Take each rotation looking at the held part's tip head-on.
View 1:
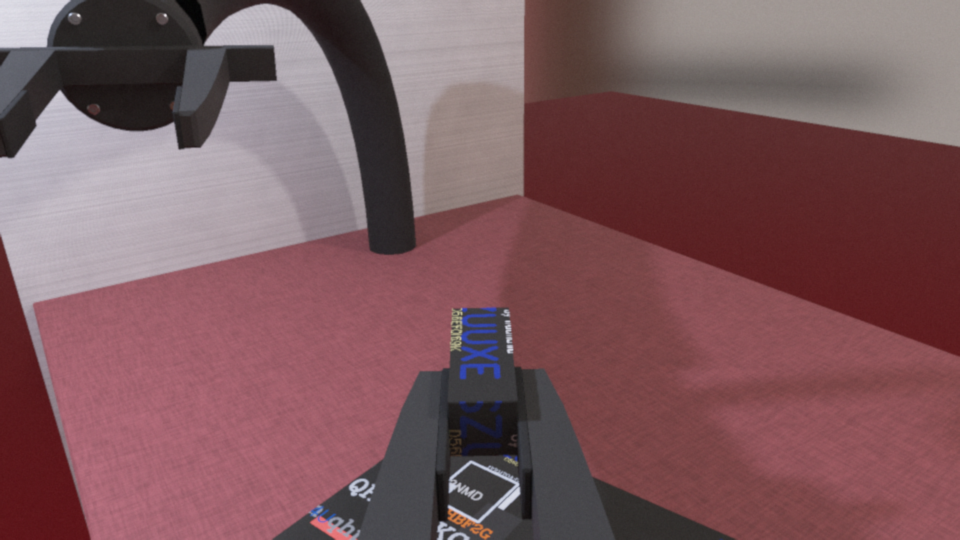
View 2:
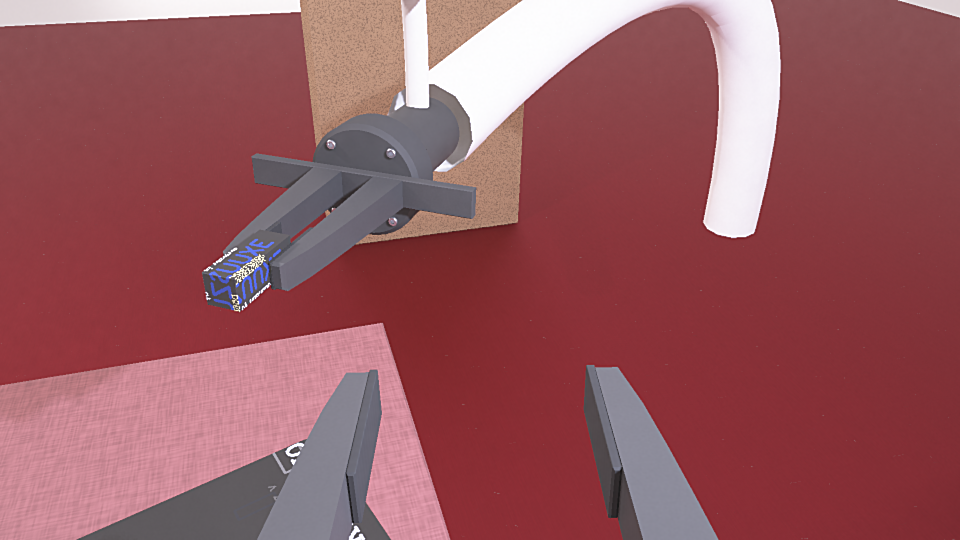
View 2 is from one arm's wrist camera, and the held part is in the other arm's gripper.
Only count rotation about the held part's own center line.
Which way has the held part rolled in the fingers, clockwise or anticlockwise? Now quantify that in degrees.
0°
